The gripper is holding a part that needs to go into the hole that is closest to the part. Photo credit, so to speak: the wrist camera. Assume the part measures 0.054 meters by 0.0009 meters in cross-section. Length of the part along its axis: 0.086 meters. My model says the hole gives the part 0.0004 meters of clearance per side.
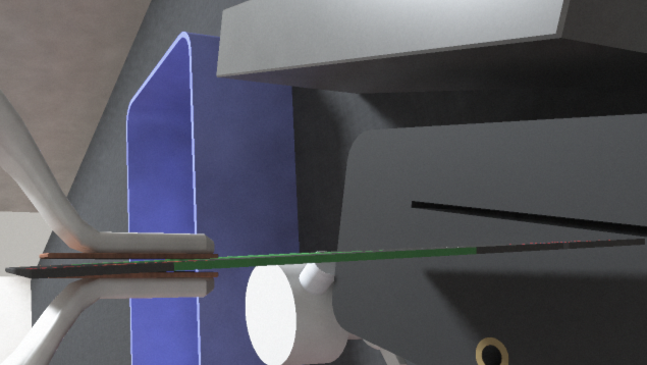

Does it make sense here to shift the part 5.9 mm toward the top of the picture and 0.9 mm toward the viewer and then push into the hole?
No. Tilt the part's back end 2.9° toward the top of the picture, pivoting on its tip. Turn it 10.5° clockwise, as seen from its back end. Then make that move, and push it straight in.
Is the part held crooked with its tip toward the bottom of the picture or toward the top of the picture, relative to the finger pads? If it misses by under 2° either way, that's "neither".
Up
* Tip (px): [487, 247]
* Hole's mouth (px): [514, 216]
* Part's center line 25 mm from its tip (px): [376, 252]
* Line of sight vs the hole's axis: 40.1°
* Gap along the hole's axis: 5.2 mm
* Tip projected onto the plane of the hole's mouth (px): [508, 247]
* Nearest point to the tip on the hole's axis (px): [493, 215]
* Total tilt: 2.9°
